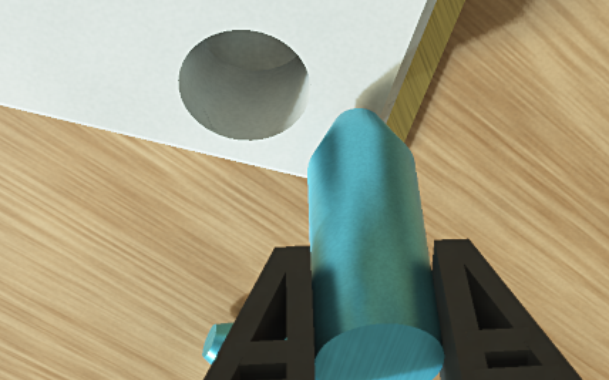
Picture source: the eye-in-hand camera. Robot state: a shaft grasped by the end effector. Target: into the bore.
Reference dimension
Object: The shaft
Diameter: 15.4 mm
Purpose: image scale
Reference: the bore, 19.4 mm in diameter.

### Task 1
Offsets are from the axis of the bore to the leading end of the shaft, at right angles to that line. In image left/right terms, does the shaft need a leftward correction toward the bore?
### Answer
Yes

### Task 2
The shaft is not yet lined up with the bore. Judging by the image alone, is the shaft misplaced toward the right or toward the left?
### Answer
Toward the right

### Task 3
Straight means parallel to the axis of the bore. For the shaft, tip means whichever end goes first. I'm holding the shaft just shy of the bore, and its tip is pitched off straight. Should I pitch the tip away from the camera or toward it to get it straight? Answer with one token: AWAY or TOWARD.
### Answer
AWAY

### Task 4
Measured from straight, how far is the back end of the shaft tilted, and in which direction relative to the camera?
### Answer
7°, away from the camera

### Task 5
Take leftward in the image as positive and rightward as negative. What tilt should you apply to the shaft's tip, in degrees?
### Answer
-3°

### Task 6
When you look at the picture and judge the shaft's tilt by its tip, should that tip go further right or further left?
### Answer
The tip should go further right.

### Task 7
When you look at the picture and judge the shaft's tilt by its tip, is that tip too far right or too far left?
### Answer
The tip is too far left.

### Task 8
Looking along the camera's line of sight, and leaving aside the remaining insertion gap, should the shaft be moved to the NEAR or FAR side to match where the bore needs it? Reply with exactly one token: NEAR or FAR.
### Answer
NEAR

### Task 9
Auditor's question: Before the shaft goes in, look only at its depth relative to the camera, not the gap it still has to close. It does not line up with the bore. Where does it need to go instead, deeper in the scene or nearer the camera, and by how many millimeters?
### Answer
Nearer the camera, 4.0 mm

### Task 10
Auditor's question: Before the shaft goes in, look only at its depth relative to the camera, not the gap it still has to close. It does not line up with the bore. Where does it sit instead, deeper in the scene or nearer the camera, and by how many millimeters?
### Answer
Deeper in the scene, 4.0 mm
